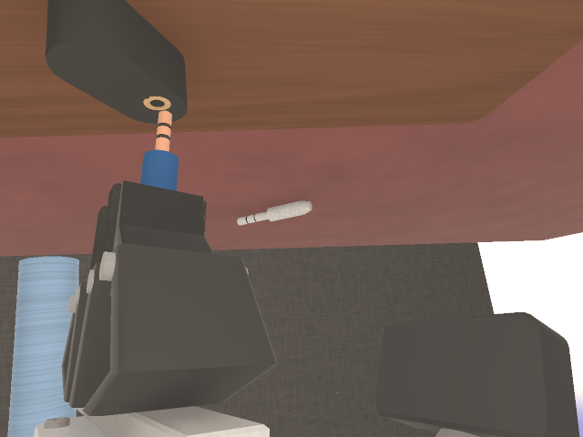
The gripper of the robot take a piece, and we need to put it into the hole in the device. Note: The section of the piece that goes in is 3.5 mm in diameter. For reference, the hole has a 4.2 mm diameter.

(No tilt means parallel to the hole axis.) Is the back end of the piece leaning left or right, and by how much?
Left, 6°
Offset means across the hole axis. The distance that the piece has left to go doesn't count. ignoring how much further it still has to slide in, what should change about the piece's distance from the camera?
make it farther
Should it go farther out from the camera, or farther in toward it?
Farther out from the camera, 9.4 mm.
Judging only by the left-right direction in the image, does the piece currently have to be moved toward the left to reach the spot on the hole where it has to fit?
Yes
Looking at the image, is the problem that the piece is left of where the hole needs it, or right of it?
It's right of it.
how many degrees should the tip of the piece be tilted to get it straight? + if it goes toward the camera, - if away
+4°
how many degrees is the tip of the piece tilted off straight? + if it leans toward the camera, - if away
-4°
